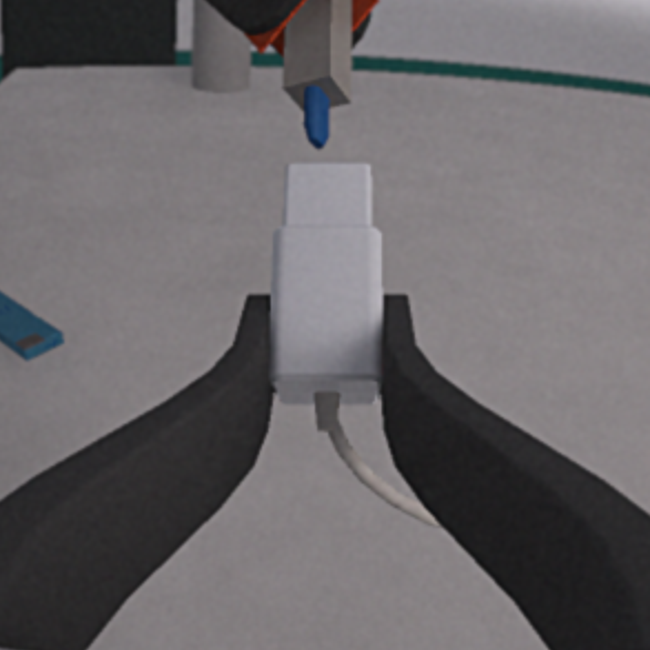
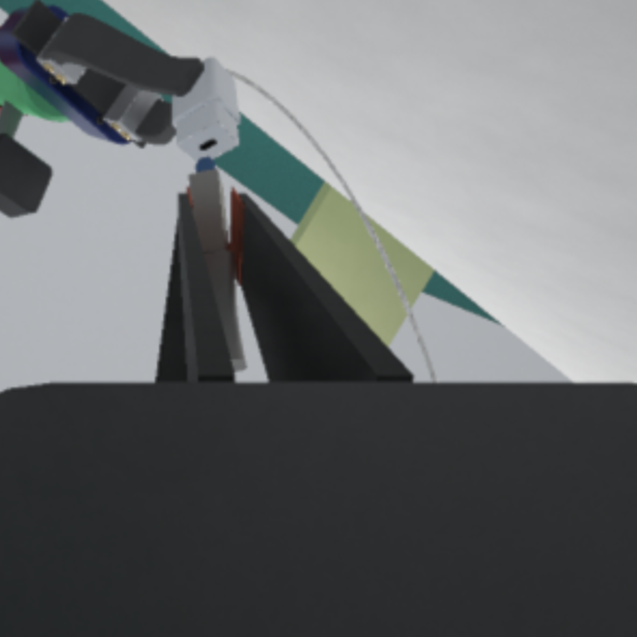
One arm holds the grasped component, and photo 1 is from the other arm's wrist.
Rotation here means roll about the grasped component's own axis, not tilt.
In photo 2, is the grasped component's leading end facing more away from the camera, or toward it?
away
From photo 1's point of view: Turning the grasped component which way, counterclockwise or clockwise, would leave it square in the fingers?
counterclockwise
